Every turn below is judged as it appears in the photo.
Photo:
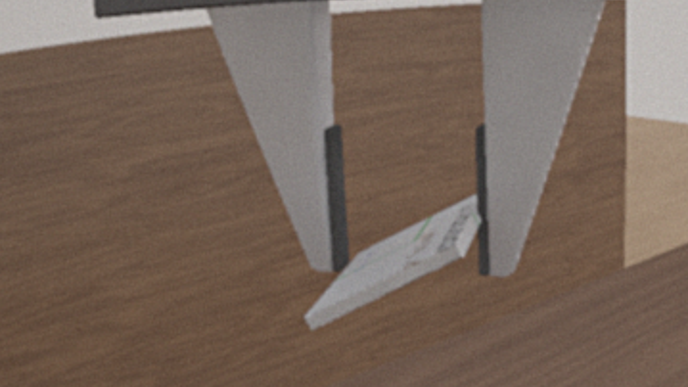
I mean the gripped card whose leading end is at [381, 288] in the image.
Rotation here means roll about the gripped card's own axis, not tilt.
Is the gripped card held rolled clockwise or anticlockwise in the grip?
Anticlockwise
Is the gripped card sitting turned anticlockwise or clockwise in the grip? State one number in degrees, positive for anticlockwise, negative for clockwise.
+27
